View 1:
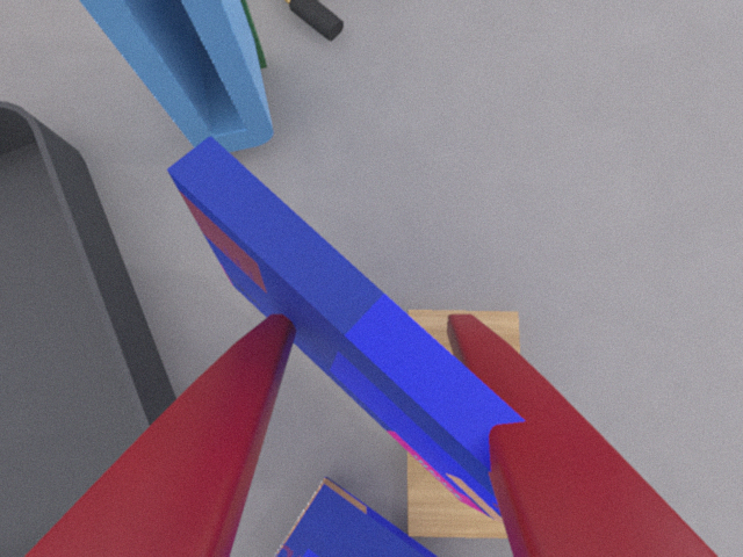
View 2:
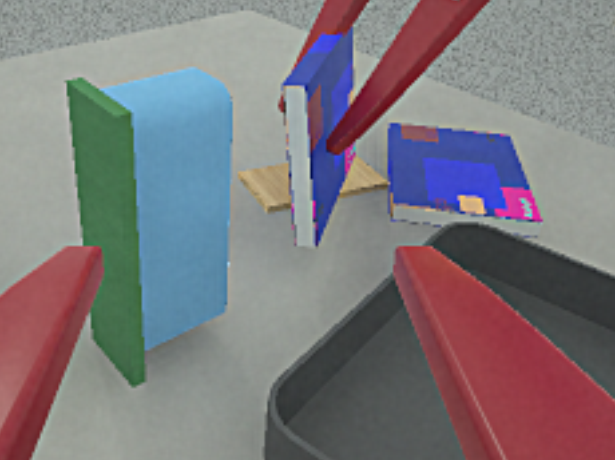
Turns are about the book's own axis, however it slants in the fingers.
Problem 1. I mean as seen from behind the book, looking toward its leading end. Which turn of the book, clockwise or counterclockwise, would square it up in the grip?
counterclockwise
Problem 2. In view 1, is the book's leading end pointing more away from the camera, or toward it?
away
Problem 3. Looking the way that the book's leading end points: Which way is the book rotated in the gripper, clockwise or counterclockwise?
clockwise
